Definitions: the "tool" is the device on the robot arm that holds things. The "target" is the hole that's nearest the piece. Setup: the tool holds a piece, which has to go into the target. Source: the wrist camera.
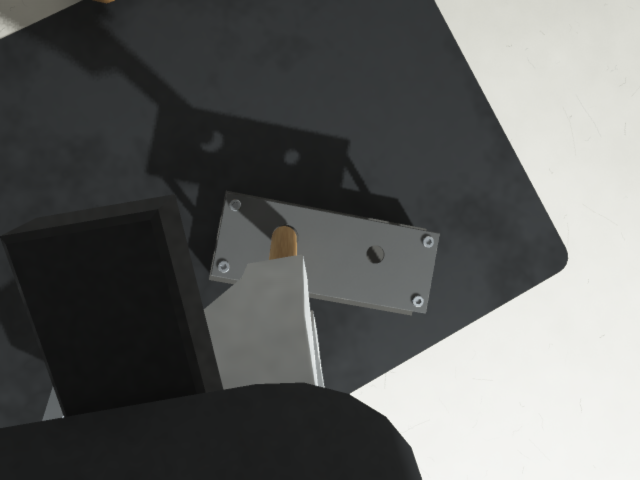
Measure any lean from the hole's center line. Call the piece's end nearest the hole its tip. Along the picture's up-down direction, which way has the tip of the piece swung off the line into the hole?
Upward
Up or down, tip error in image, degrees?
Up 18°
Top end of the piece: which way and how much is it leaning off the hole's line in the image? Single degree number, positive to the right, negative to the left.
-2°
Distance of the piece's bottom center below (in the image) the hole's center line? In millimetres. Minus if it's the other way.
0.3
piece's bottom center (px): [284, 238]
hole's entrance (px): [285, 237]
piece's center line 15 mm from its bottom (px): [283, 247]
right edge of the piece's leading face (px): [296, 238]
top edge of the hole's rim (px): [285, 224]
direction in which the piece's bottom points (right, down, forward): [-0.05, -0.28, 0.96]
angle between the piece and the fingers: 0°
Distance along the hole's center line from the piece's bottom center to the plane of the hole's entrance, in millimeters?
Can't tell exactly from nearly end-on: roughly 0 to 23 mm. A look from the side would settle it.
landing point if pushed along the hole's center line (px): [283, 238]
